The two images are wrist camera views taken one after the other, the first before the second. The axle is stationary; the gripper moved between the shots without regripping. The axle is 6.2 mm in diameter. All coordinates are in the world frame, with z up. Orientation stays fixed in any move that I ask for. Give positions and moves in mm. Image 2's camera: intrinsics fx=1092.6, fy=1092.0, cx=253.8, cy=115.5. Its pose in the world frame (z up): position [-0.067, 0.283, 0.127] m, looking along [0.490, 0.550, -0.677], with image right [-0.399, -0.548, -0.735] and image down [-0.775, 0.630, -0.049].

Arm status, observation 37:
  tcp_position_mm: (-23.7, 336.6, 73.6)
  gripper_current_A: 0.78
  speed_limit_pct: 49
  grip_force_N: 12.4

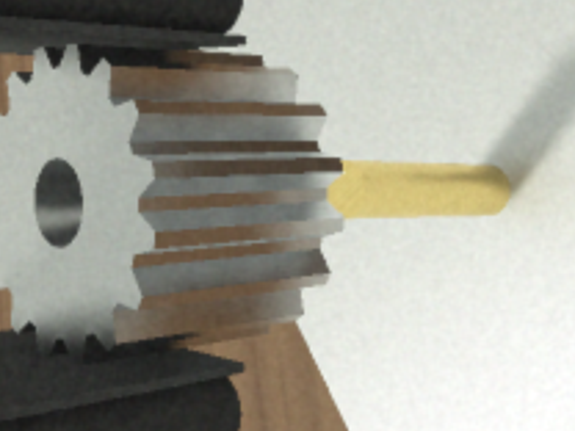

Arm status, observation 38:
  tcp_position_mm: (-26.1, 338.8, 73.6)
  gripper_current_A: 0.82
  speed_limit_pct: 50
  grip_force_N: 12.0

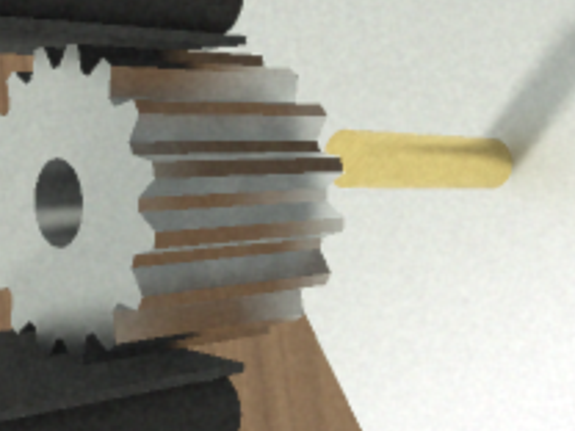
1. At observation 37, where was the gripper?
(-23.7, 336.6, 73.6)
